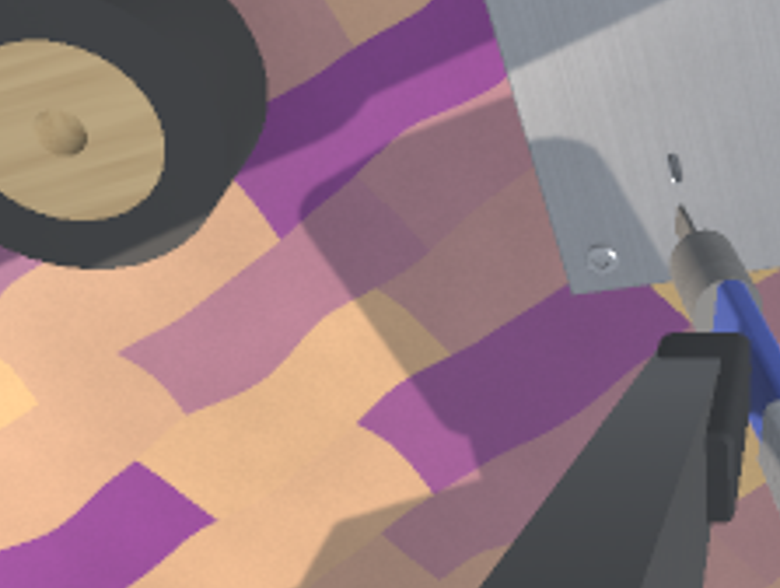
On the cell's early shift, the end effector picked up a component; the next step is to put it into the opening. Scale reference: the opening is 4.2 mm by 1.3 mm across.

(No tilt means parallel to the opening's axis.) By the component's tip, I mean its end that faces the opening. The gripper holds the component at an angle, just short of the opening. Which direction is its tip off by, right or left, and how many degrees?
Left, 15.0 degrees
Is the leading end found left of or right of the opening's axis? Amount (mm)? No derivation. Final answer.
1.6 mm right
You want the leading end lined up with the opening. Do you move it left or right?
left
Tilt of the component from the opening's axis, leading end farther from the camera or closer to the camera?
farther
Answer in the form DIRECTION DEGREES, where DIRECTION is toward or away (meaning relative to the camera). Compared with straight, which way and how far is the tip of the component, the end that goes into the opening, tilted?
away 12.2
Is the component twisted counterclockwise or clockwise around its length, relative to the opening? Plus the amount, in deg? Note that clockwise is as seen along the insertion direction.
Hard to tell from this view: probably between 28.0 degrees clockwise and 5.0 degrees counterclockwise. A closer look or another angle would help.
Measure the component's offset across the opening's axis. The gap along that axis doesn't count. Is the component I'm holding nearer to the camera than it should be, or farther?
It's nearer than it should be.
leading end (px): (678, 218)
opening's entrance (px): (675, 168)
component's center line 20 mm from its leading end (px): (715, 289)
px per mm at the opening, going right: 8.0
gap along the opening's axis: 12.8 mm
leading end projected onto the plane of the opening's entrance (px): (688, 163)
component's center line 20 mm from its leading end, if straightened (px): (660, 317)
